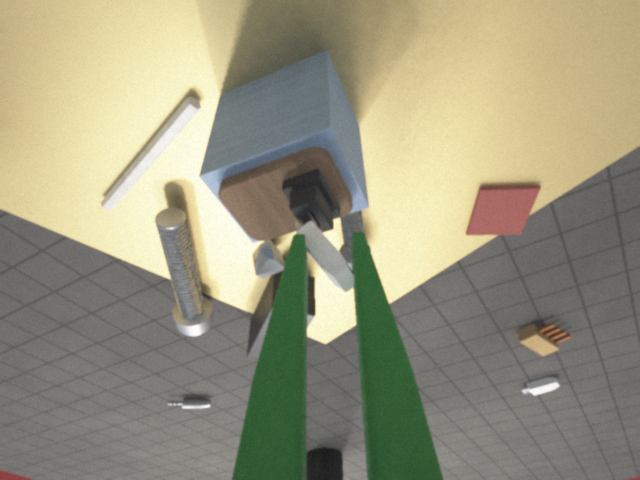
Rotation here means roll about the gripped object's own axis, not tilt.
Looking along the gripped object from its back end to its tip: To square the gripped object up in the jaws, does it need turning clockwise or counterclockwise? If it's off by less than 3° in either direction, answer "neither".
Clockwise
